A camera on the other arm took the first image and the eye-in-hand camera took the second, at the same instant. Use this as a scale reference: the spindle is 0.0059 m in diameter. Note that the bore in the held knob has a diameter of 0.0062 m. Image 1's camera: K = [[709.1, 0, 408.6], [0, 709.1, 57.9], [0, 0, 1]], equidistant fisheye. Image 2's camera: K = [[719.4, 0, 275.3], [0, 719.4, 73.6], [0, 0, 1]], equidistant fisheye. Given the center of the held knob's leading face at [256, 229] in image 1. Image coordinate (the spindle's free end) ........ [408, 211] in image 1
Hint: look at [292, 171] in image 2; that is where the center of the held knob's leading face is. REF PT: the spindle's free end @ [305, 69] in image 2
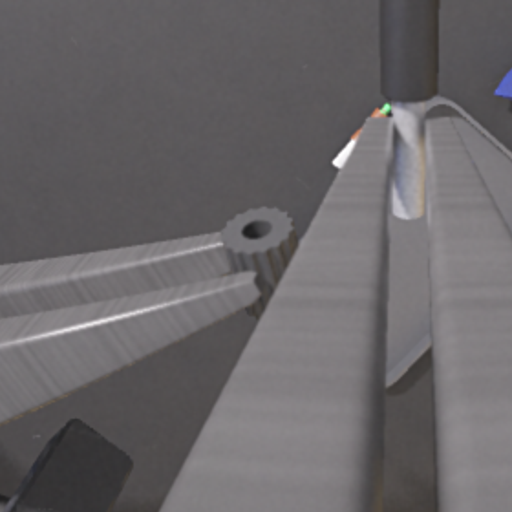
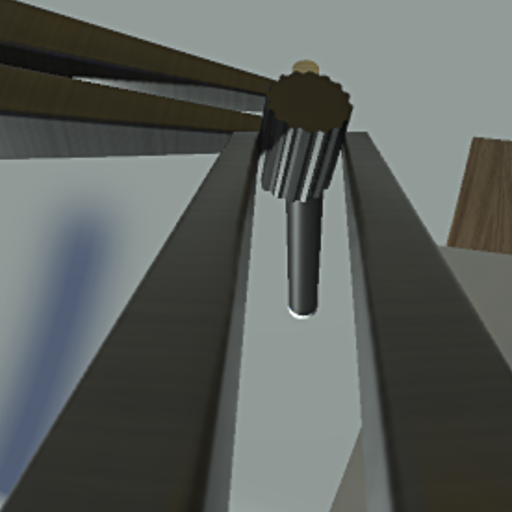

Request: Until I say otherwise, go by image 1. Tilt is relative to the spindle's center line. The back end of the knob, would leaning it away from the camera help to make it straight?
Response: No
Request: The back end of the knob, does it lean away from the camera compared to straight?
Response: Yes
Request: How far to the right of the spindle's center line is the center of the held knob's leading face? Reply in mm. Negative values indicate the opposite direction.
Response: -29.4
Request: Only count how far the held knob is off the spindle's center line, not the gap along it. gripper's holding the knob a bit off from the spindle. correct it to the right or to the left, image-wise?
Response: to the right
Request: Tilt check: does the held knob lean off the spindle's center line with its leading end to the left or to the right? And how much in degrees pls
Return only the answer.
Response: 7 degrees left
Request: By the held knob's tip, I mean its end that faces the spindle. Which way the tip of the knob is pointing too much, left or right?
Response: It points too much to the left.
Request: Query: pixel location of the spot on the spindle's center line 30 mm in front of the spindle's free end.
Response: [408, 334]
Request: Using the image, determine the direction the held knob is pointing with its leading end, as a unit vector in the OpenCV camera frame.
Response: [-0.10, -0.90, -0.42]
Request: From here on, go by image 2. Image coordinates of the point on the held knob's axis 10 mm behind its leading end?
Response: [301, 135]
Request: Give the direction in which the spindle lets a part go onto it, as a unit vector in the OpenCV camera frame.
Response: [0.03, 0.67, 0.74]
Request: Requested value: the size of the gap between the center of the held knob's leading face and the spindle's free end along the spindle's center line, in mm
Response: 4.5
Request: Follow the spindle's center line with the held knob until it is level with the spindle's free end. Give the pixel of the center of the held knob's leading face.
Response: [293, 184]
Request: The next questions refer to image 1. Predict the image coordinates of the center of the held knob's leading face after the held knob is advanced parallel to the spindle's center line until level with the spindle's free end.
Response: [254, 209]
